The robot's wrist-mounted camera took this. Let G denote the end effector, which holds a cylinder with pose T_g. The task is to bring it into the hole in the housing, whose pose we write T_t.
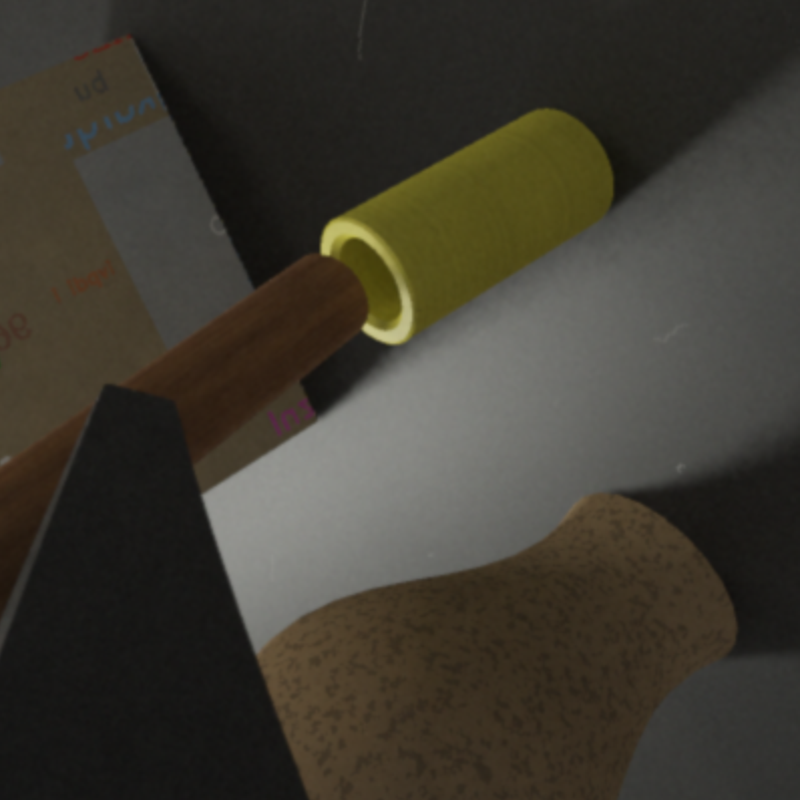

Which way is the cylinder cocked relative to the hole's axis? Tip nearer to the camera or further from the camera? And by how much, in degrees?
further, 17°
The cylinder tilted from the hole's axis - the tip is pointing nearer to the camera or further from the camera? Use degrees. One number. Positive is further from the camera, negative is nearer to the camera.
17
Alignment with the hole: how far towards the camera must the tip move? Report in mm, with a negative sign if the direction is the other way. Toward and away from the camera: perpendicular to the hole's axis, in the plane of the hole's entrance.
1
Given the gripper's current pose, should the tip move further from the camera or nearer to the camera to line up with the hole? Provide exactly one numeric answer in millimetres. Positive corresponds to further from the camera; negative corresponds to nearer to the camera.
-1
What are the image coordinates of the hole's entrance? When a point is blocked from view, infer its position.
(364, 282)
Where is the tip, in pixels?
(329, 296)
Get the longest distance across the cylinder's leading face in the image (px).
93 px
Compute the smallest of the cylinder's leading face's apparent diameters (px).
65 px
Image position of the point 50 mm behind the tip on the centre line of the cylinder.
(37, 514)
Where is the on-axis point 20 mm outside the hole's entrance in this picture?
(240, 355)
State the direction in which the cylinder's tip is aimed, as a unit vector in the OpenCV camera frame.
[0.65, -0.44, 0.62]
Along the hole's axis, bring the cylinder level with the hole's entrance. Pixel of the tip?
(359, 278)
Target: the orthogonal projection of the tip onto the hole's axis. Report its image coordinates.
(334, 300)
